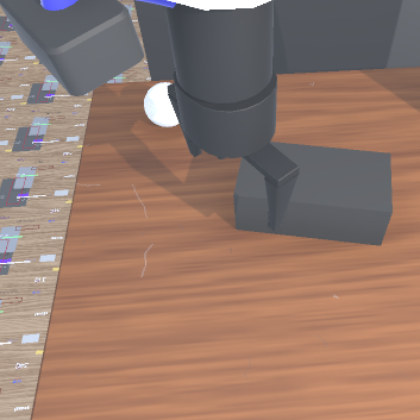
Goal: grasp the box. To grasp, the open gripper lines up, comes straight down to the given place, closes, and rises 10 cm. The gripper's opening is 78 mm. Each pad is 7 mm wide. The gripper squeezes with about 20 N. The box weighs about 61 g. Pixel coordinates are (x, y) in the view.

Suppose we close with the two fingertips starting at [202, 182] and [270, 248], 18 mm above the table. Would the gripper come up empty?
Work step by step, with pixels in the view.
Way in: clear.
The fingers overlap it by 23 mm from their tips.
They only catch its edge, so the first finger pushes it aside.
Answer: Yes.
